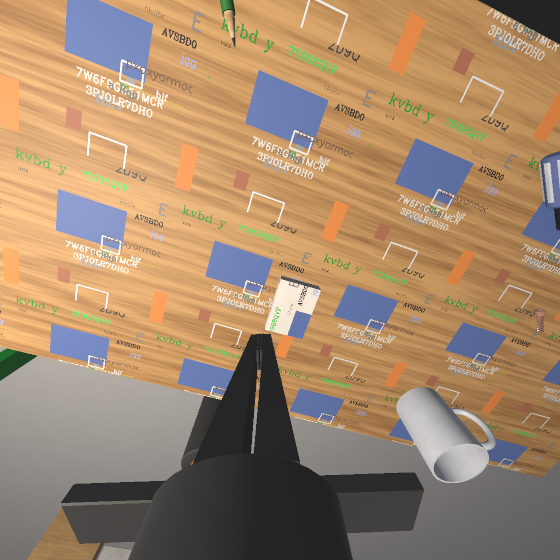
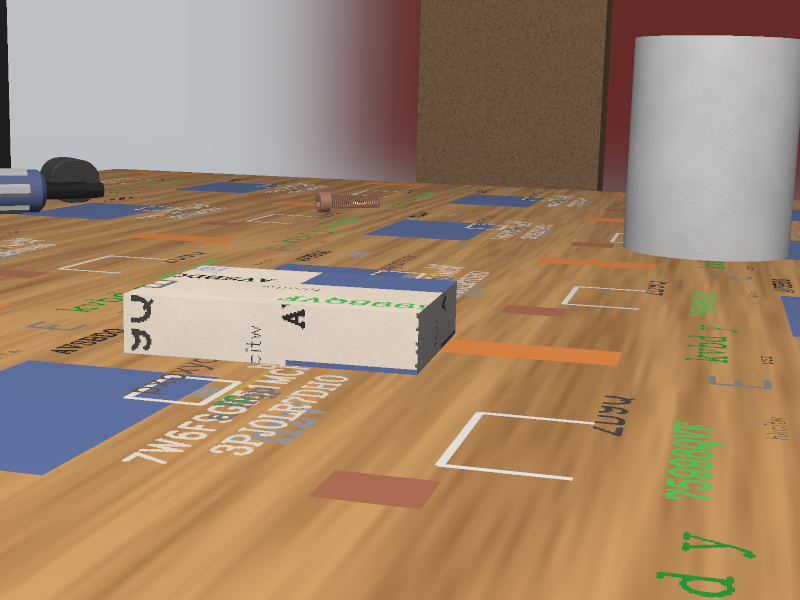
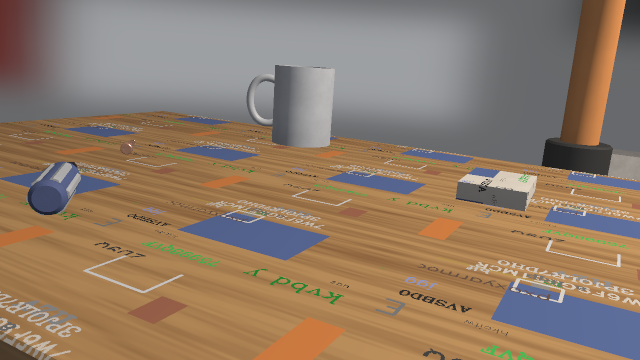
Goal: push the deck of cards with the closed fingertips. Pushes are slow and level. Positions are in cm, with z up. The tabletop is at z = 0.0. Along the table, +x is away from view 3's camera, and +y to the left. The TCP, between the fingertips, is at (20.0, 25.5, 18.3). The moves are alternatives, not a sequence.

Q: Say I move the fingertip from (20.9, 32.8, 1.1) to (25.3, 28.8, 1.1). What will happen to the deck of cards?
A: It slides along with almost no turn.

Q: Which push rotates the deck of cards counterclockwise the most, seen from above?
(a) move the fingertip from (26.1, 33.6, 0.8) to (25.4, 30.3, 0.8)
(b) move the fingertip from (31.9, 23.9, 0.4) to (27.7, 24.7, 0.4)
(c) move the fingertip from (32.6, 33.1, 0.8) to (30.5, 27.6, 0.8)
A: (a)

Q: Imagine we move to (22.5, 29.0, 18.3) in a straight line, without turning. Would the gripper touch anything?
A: No.

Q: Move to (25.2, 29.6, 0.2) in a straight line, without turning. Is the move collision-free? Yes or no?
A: No
